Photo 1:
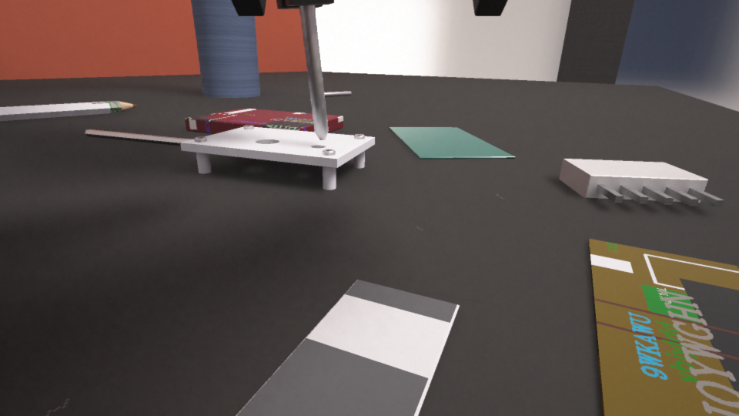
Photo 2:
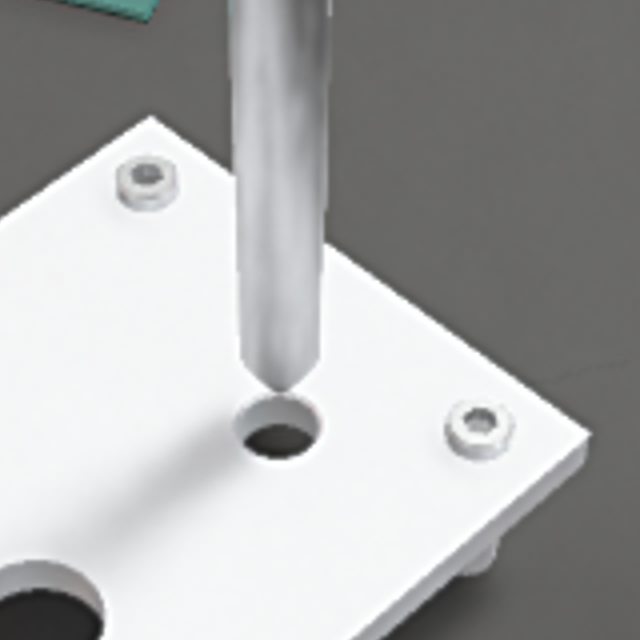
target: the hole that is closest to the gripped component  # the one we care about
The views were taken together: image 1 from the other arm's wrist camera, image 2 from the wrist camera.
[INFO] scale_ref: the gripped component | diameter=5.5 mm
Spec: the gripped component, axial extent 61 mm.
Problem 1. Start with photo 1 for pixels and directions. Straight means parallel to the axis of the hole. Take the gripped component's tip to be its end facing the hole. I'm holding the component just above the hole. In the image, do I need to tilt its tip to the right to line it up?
No
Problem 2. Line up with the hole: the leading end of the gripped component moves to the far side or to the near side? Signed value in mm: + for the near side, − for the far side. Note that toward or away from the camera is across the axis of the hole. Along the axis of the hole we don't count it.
0.5
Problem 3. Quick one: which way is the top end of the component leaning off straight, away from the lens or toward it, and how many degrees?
Toward the lens, 2°
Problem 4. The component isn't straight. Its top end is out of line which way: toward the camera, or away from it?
toward
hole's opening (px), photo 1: (318, 146)
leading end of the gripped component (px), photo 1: (322, 139)
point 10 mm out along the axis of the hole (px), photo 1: (317, 121)
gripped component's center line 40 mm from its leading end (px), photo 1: (309, 30)
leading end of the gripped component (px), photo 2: (280, 380)
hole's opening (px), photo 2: (279, 425)
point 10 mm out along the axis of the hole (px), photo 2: (279, 324)
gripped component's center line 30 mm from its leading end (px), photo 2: (280, 53)
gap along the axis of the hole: 2.6 mm
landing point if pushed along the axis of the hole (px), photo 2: (280, 405)
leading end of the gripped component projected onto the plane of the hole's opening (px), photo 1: (322, 146)
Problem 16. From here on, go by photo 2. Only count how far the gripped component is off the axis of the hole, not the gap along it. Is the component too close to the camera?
No.
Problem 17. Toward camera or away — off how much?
1.8 mm away from the camera.
